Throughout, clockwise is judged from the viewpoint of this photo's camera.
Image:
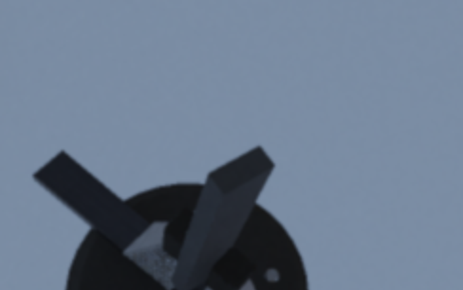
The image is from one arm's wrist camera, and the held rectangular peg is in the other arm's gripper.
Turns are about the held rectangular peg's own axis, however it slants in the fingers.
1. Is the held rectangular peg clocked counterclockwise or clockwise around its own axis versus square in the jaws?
clockwise
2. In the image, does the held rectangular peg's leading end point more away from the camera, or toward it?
toward
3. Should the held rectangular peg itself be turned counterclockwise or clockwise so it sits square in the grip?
counterclockwise
